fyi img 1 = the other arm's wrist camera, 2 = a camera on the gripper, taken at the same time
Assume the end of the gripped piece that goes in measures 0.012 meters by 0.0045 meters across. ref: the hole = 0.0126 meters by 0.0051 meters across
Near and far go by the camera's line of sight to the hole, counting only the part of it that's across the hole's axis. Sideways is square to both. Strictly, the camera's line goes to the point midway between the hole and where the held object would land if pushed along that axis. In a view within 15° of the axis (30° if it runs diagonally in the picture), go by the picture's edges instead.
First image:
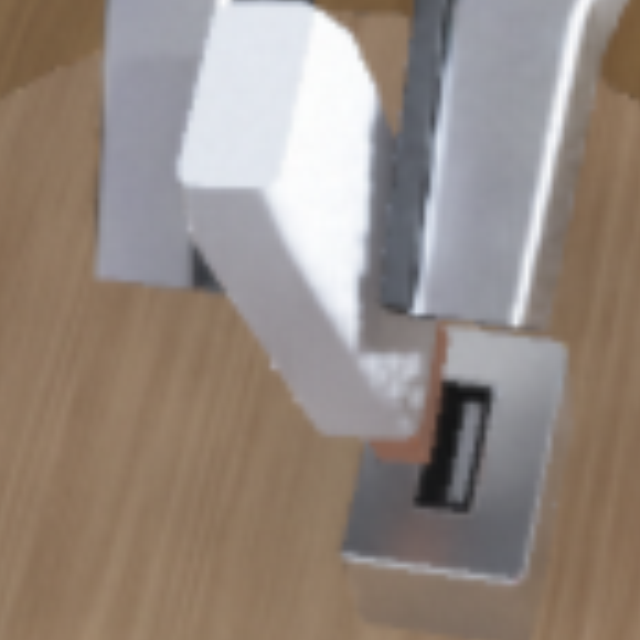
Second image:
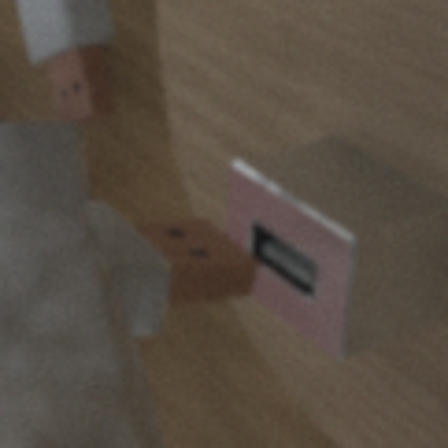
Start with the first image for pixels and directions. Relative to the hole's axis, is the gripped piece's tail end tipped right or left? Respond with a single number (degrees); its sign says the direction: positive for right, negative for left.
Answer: -8.1
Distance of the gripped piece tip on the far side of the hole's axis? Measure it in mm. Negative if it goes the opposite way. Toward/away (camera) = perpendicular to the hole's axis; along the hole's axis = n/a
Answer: +1.3
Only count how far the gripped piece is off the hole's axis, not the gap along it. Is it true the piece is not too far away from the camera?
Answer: No
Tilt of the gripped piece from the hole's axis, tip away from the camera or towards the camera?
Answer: Away
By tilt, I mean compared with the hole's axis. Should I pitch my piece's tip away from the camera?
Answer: No.
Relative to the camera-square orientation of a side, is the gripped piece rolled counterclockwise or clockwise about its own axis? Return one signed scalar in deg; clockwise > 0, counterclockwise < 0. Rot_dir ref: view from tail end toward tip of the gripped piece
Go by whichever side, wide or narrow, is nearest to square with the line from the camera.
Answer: +35.6
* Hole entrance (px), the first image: (454, 446)
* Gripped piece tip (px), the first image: (415, 398)
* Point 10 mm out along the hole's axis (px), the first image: (446, 394)
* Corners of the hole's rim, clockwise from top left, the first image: (440, 380), (495, 387), (470, 514), (413, 506)
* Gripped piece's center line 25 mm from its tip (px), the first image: (344, 269)
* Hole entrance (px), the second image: (282, 259)
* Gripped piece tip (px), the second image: (229, 255)
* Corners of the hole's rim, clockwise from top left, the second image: (253, 219), (317, 263), (313, 301), (250, 255)
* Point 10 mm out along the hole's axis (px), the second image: (209, 281)
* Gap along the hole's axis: 7.9 mm
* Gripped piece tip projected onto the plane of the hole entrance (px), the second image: (286, 239)
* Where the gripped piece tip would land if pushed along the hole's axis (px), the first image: (422, 438)
